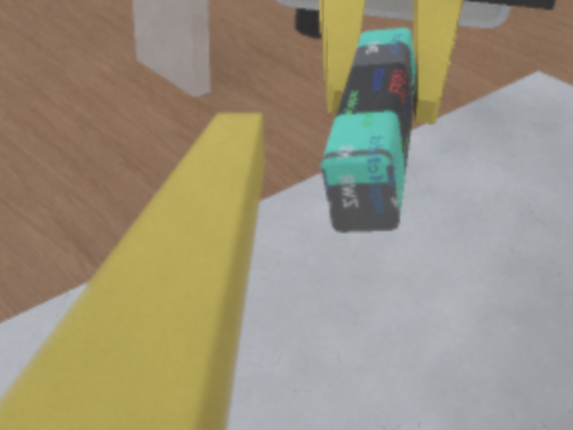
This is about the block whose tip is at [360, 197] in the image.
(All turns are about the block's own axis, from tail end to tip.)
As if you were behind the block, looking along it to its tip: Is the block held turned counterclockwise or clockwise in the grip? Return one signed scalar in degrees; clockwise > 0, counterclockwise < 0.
14
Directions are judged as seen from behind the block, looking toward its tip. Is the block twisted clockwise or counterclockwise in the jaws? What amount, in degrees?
14° clockwise
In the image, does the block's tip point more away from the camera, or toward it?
toward
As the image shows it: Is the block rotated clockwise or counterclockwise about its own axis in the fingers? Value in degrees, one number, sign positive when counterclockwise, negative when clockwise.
14
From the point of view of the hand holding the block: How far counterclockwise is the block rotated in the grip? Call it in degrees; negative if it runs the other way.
-14
